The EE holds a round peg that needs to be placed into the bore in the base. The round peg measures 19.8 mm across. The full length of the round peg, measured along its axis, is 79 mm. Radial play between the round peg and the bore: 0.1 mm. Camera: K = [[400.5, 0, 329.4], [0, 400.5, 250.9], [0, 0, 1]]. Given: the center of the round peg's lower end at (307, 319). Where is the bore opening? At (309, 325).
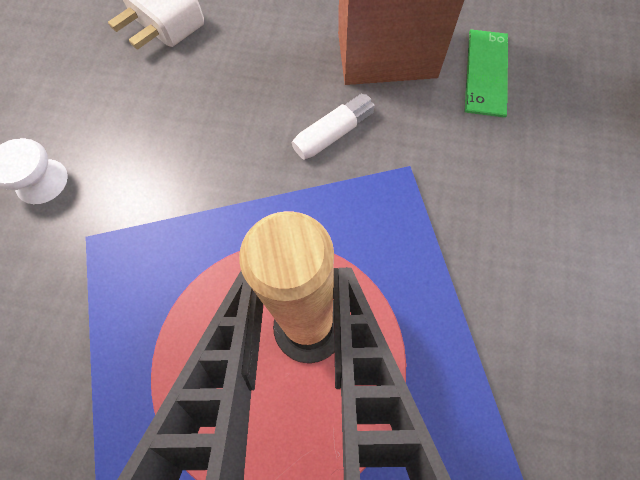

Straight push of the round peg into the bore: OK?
Yes. It's lined up and straight, so slide it straight in.
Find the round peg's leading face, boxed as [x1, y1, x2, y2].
[287, 299, 327, 339]
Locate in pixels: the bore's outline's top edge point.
(309, 302)
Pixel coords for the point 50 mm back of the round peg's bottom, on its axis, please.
(296, 286)
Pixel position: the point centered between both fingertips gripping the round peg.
(297, 279)
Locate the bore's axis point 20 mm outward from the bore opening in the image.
(306, 316)
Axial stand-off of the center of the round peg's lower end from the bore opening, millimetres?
Unclear when looking along the axis: probably 12 to 30 mm. A look from the side would settle it.
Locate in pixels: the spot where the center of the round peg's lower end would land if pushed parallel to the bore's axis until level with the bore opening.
(309, 325)
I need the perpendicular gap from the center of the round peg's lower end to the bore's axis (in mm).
0.1 mm
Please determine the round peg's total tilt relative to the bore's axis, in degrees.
0°
